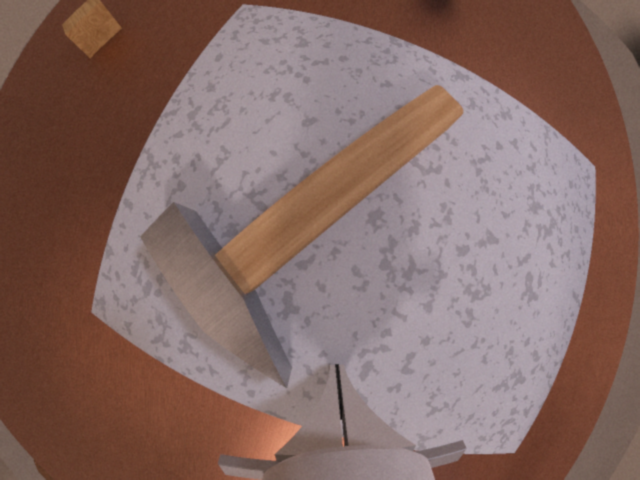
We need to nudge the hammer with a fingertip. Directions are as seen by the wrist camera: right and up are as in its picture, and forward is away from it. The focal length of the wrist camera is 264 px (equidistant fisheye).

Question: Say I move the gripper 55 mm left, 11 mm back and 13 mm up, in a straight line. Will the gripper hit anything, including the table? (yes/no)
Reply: yes

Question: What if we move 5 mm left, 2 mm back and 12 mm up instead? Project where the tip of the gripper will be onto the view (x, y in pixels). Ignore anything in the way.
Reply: (329, 357)

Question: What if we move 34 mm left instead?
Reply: (280, 372)

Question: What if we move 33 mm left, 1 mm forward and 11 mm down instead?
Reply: (282, 386)
